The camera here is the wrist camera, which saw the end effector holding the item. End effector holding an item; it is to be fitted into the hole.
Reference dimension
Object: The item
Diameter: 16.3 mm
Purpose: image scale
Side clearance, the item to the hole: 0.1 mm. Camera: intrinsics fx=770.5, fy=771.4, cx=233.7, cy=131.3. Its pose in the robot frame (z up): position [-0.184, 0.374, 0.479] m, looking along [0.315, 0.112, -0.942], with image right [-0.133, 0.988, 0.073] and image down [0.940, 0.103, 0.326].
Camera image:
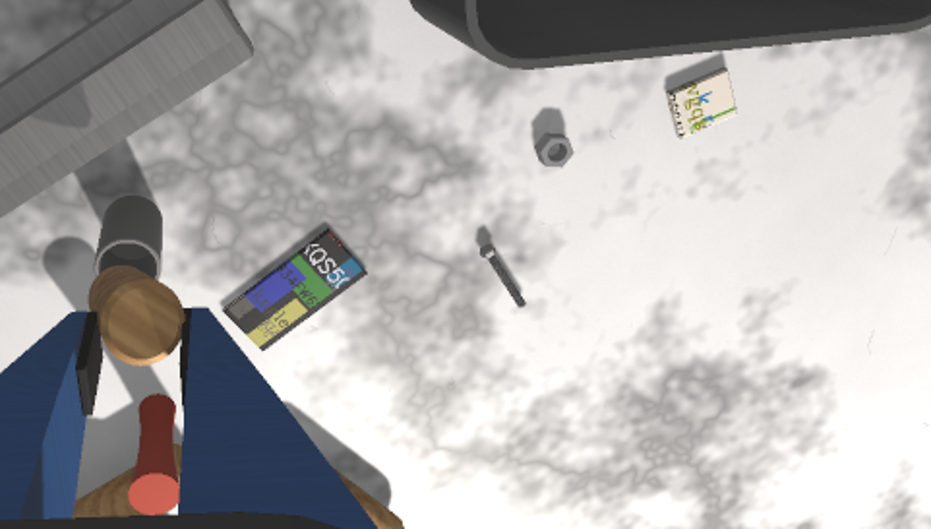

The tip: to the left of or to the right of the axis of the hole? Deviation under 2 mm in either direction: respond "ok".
ok

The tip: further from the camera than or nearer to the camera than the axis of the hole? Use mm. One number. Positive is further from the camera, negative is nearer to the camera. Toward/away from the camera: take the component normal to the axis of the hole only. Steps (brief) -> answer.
Tip at [120, 297], hole at [127, 268]
Gap along the axis ≈ 22.9 mm
Pushed straight in, it lands at [126, 254]
Its miss has a component of 14.5 px nearer to the camera
Scale that way ≈ 3.17 px/mm
Offset = 14.5 / 3.17 = 4.6 mm
Answer: -4.6

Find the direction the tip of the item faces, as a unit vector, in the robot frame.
[0.44, -0.11, -0.89]

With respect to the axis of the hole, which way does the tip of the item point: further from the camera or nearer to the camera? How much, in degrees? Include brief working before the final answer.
Tip at [120, 297]
30 mm back along its center line: [133, 311]
If it were straight, that would be at [111, 371]
The difference has a component of 52.6 px nearer to the camera
At about 3.99 px/mm, that's 52.6 / 3.99 = 13.2 mm
Its back end leans asin(13.2 / 30) = 26° that way, so its tip points further from the camera
Answer: further, 26°

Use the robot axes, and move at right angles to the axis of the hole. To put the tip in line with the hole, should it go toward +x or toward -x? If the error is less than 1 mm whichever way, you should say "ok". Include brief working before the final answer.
Move to the right ≈ 1.0 mm, along [0.02, 1.00, 0.00]
Move further from the camera ≈ 4.6 mm, along [1.00, -0.02, 0.00]
x: 1.0 × 0.02 + 4.6 × 1.0 = 4.6 mm
Answer: +x

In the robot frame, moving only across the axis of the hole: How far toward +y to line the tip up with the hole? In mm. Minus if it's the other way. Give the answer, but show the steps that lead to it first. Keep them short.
Move to the right ≈ 1.0 mm, along [0.02, 1.00, 0.00]
Move further from the camera ≈ 4.6 mm, along [1.00, -0.02, 0.00]
y: 1.0 × 1.0 + 4.6 × -0.02 = 0.9 mm
Answer: 0.9
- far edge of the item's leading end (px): [118, 324]
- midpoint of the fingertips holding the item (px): [142, 332]
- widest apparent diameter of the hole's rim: 59 px
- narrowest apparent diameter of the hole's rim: 52 px
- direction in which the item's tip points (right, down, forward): [-0.23, 0.11, 0.97]
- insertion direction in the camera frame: [-0.07, -0.33, 0.94]
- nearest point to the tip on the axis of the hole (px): [122, 313]
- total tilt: 27°
